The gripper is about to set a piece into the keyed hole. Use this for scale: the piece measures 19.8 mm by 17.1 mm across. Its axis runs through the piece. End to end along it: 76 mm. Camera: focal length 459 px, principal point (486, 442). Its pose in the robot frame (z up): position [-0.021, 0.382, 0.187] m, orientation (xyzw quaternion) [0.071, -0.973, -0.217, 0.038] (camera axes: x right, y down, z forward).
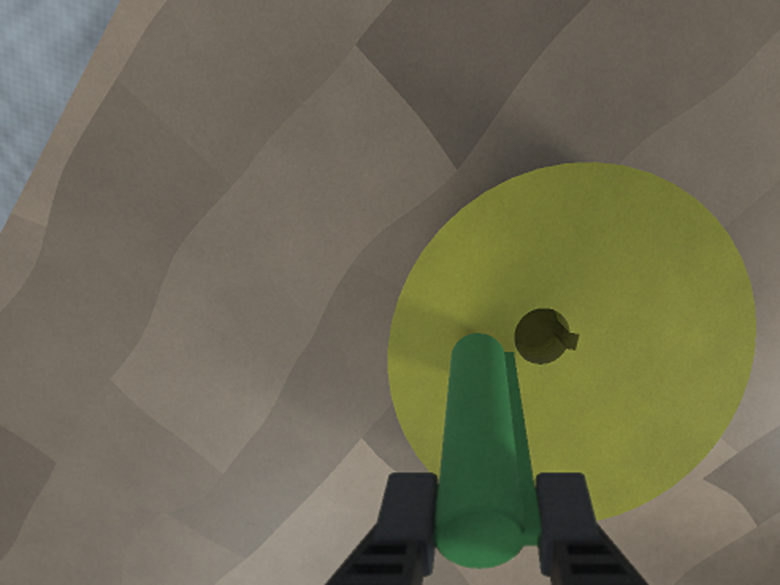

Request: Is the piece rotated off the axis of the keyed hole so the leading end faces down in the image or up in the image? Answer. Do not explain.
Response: Up
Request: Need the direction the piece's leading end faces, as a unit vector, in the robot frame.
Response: [0.01, -0.19, -0.98]
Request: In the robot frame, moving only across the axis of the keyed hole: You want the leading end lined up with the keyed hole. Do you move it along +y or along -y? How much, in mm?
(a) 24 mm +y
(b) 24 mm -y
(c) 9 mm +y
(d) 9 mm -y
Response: d
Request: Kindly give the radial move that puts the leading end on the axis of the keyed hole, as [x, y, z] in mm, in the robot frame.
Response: [-19.5, -8.9, 0.0]
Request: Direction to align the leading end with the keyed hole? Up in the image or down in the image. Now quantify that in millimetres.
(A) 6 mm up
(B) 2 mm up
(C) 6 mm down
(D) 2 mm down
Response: A
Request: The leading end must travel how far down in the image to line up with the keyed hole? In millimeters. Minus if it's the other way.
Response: -6
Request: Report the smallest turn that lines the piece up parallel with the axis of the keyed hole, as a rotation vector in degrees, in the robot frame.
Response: [11, 0, 0]
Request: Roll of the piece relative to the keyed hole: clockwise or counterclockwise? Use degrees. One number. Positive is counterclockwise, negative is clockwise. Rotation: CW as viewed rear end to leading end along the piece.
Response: 9
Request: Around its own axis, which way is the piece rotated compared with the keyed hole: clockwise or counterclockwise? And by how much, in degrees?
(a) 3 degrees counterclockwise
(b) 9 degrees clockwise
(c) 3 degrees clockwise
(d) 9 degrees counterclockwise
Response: d
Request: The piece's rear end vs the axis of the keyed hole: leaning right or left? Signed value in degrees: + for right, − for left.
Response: -1
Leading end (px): (478, 357)
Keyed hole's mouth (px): (542, 336)
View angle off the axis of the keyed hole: 15 degrees
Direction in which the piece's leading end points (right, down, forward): [-0.02, -0.59, 0.80]
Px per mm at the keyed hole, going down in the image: 3.1
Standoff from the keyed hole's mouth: 3 mm
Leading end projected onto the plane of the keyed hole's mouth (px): (477, 355)
